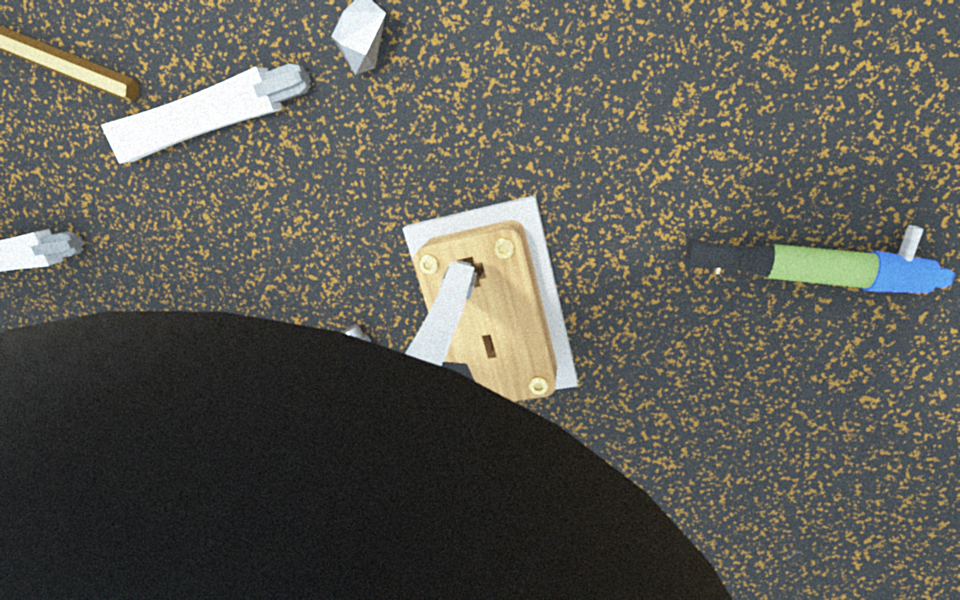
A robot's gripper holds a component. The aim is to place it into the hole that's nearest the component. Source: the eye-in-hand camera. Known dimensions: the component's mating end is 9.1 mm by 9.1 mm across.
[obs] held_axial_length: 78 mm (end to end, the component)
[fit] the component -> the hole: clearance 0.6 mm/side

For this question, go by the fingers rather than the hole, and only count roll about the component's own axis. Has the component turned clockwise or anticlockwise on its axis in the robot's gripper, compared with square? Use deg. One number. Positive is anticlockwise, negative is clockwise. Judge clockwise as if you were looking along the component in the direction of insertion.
-10.2

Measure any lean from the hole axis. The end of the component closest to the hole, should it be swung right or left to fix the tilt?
It should be swung right.

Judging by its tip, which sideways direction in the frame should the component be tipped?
Right

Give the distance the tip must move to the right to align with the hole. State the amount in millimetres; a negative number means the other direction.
+1

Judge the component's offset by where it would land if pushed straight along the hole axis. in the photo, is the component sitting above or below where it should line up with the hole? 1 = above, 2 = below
1

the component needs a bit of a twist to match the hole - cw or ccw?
ccw

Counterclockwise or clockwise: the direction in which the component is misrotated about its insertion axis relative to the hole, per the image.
clockwise

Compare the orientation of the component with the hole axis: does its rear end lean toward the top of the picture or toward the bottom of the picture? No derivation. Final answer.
up

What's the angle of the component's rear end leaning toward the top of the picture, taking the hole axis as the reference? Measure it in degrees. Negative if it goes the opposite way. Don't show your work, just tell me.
+1.8
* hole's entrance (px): [468, 273]
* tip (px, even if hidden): [462, 273]
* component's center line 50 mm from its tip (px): [438, 333]
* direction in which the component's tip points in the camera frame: [0.08, -0.32, 0.94]
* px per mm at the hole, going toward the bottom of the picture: 3.0
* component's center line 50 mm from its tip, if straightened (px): [418, 338]
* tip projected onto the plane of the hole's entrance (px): [464, 270]
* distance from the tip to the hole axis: 2 mm
